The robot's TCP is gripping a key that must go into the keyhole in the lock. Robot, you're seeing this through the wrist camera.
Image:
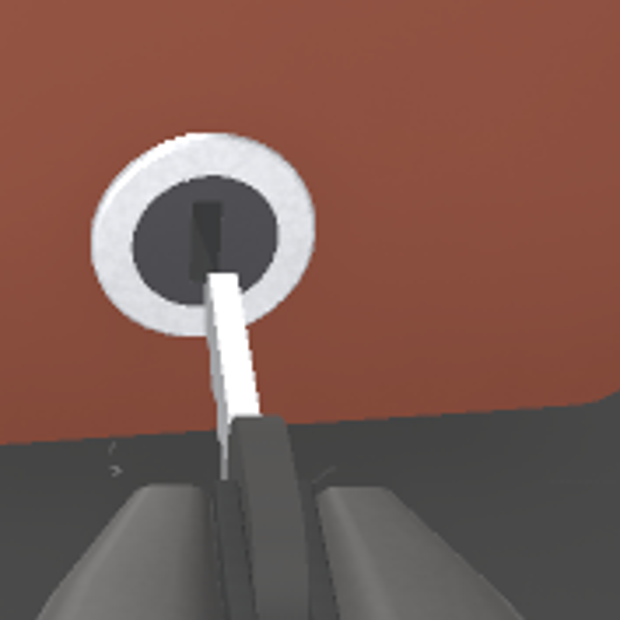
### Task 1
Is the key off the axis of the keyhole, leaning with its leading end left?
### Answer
No
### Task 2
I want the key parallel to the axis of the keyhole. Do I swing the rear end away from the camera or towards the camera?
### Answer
Away
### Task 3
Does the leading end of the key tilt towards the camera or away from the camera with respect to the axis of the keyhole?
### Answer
Away
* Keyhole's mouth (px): (205, 242)
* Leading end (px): (218, 296)
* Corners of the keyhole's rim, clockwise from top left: (192, 202), (222, 200), (218, 281), (189, 282)
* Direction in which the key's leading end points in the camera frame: [0.00, -0.41, 0.91]
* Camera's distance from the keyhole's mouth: 17.4 cm
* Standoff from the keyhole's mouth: 10.3 mm
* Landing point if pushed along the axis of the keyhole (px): (197, 241)
